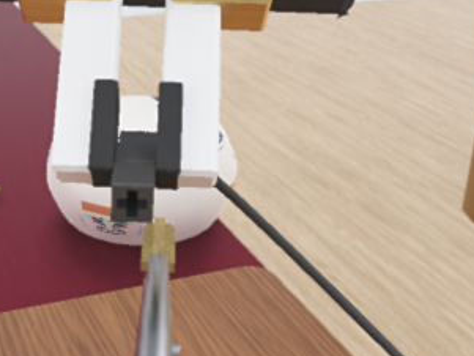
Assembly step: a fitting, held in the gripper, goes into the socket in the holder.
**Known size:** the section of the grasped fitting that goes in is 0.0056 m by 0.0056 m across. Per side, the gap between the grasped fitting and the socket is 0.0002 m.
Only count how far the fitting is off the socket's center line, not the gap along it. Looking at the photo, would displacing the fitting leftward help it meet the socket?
Yes
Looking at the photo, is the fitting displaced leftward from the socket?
No
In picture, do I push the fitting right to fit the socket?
No
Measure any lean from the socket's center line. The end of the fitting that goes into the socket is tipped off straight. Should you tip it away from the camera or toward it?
away
